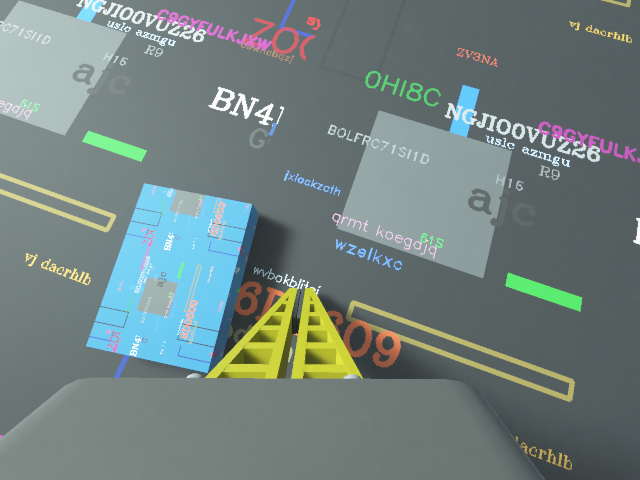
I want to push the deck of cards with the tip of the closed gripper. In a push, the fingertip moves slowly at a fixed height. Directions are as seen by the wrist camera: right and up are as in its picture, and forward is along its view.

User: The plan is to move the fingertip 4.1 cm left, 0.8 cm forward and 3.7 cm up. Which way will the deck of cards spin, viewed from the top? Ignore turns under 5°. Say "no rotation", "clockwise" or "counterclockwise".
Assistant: counterclockwise
